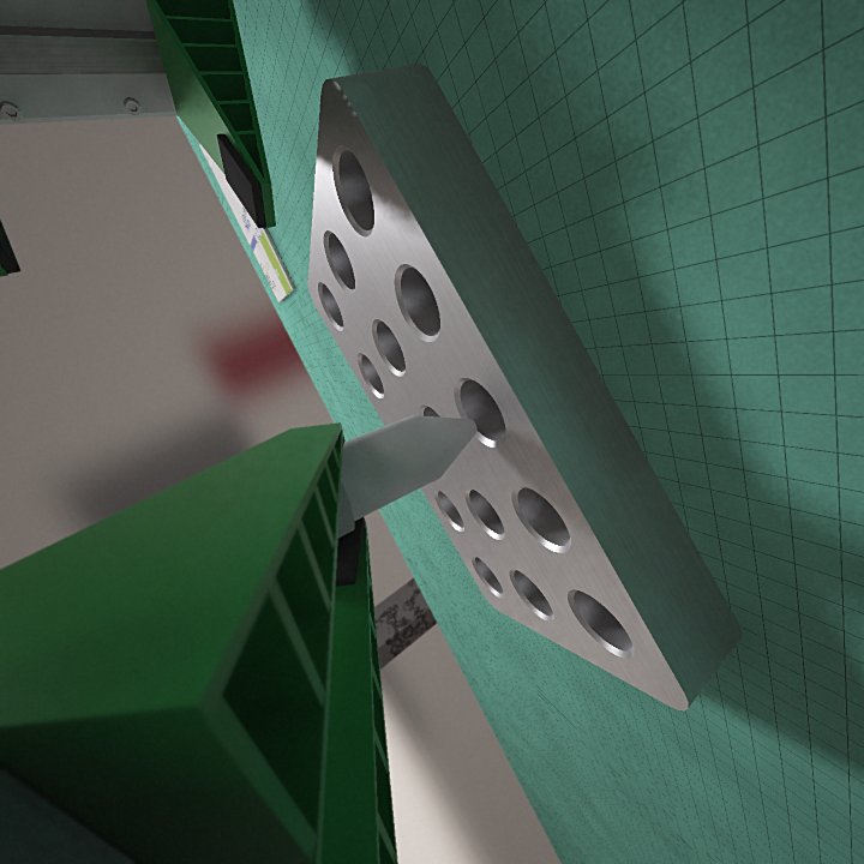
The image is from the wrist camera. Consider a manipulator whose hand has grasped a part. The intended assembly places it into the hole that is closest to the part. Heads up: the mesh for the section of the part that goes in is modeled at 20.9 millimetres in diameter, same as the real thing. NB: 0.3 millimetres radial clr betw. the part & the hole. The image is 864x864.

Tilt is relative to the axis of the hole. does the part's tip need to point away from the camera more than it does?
no
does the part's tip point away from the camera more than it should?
yes
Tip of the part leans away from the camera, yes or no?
Yes
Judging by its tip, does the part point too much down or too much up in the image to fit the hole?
down
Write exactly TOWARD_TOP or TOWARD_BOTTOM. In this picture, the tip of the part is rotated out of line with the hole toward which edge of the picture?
TOWARD_BOTTOM
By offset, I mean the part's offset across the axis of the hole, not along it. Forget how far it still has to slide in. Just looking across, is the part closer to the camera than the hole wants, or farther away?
farther away
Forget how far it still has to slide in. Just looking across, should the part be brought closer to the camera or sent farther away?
closer
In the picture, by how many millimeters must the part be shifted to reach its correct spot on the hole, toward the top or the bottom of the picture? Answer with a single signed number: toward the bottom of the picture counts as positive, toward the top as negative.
-2.5 mm
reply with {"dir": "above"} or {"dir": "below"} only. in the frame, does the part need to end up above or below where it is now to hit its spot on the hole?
{"dir": "above"}
